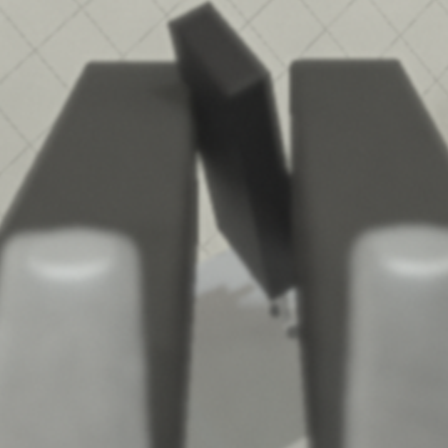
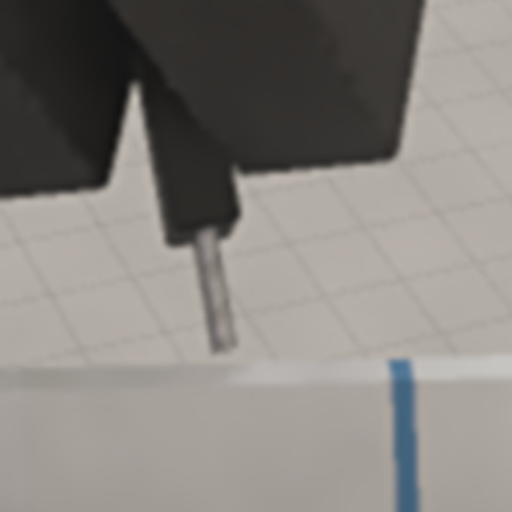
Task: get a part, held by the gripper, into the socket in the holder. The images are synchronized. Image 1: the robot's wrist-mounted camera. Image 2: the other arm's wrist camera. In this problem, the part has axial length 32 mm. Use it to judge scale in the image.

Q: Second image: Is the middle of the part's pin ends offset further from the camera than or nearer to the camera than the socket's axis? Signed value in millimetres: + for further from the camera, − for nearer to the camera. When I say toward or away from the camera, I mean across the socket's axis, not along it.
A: 3.1
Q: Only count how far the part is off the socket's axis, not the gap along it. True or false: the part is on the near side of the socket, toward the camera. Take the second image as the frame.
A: False
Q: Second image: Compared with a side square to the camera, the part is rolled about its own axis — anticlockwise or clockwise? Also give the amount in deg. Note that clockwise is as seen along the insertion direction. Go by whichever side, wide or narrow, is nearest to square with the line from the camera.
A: anticlockwise, 4 degrees
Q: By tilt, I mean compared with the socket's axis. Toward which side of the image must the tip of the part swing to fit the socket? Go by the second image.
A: Left
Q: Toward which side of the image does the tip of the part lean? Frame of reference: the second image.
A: Right
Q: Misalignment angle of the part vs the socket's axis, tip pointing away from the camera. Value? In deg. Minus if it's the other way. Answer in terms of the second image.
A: 1
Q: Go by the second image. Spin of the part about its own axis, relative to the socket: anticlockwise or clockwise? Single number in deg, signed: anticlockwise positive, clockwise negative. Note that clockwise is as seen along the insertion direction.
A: -2
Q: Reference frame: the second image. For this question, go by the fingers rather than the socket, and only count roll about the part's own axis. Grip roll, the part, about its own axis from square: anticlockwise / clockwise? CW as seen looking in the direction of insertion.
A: anticlockwise
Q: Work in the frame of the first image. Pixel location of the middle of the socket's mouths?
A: (293, 330)
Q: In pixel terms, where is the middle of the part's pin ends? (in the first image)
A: (271, 295)
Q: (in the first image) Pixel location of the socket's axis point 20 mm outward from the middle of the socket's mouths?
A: (296, 164)
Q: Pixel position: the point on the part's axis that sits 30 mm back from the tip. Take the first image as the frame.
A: (220, 59)
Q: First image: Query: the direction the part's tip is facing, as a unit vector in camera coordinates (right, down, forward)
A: [0.13, 0.75, 0.65]
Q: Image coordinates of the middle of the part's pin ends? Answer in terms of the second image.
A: (224, 351)
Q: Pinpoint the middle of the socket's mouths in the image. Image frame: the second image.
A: (234, 373)
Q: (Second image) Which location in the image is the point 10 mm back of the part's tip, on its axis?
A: (188, 154)
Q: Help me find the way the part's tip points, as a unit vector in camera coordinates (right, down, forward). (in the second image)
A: [0.18, 0.98, -0.09]
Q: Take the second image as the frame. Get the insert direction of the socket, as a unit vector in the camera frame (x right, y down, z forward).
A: [0.03, 0.99, -0.12]
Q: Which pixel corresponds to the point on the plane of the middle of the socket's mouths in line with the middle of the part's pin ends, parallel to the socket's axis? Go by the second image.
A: (225, 377)
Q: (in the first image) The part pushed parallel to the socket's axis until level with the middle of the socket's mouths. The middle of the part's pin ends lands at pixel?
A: (270, 305)
